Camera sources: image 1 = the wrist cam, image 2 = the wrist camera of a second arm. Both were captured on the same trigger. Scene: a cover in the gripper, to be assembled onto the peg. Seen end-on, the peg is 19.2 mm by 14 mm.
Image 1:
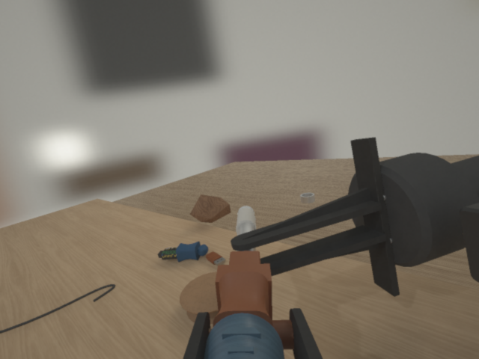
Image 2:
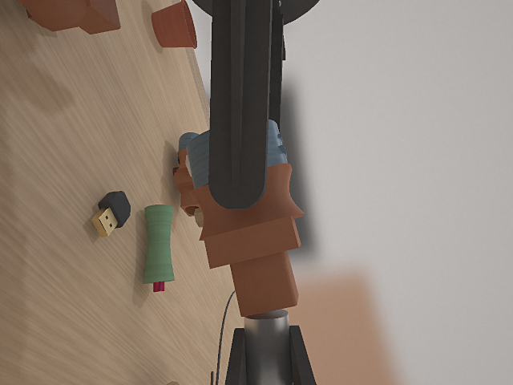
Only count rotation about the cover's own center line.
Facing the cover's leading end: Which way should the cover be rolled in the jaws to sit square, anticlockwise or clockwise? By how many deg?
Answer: 0.2° anticlockwise
